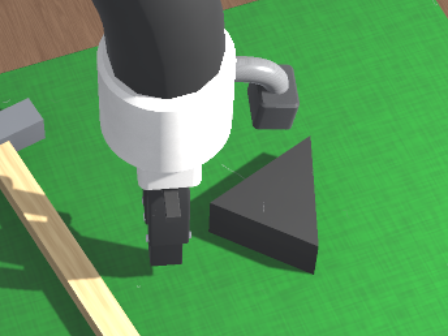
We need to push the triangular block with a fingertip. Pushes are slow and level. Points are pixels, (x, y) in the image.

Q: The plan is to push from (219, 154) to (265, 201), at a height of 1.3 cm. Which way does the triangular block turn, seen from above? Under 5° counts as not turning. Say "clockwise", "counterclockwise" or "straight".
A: straight
